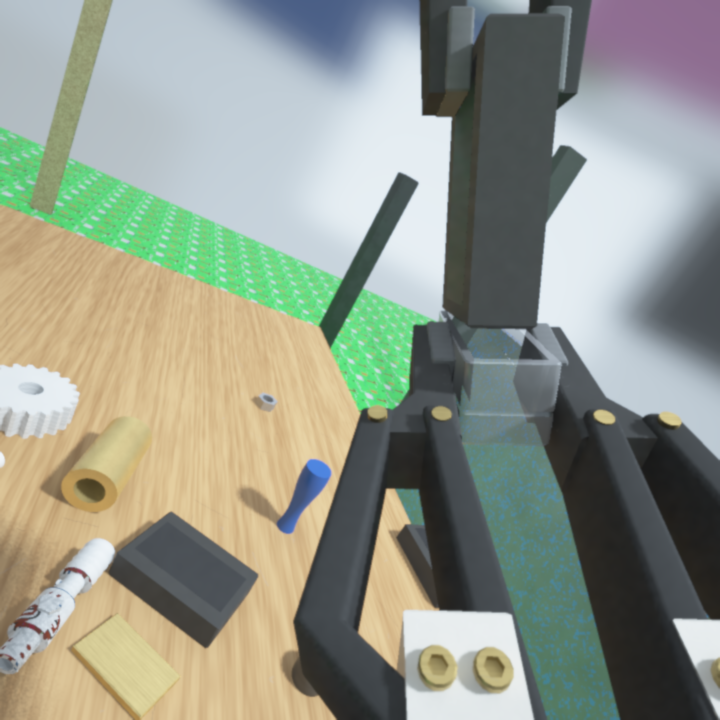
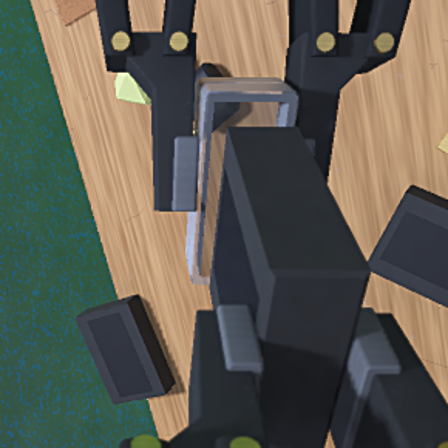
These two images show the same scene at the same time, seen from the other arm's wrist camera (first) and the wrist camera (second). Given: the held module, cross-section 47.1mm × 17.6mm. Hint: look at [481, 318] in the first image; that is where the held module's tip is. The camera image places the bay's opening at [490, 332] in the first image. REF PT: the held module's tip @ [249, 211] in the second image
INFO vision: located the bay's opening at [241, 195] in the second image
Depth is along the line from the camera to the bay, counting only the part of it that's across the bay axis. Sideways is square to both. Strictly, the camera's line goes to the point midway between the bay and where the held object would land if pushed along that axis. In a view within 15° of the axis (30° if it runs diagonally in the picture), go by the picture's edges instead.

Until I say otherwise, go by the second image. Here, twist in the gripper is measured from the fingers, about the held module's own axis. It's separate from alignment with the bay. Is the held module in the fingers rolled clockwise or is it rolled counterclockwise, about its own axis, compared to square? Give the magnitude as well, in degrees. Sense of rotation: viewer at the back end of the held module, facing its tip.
0°
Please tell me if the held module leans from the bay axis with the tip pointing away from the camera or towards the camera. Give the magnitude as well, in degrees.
towards, 7°
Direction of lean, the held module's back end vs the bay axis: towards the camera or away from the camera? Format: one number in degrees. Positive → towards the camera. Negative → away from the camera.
-7
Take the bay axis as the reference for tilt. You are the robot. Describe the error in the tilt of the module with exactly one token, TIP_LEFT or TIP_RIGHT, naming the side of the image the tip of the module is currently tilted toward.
TIP_RIGHT
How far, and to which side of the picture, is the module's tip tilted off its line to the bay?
4° to the right
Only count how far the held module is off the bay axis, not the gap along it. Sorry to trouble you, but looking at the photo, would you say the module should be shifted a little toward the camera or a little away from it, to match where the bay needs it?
toward
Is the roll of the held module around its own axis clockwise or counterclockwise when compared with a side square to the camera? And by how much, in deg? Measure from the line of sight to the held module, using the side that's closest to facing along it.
clockwise, 22°
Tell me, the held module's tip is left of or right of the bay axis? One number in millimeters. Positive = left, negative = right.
-0.1
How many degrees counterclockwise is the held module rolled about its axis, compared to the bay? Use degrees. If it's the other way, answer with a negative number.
0
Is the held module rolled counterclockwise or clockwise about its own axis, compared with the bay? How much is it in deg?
0°
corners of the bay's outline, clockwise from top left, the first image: [446, 311], [501, 312], [549, 360], [474, 358]
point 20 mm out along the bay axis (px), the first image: [497, 265]
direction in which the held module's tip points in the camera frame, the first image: [-0.01, 0.98, 0.20]
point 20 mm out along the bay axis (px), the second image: [252, 218]
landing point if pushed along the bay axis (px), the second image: [248, 207]
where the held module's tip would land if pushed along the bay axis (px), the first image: [480, 328]
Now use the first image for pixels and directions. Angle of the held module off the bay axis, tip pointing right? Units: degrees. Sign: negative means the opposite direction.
2
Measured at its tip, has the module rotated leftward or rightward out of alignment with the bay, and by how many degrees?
Rightward, 2°
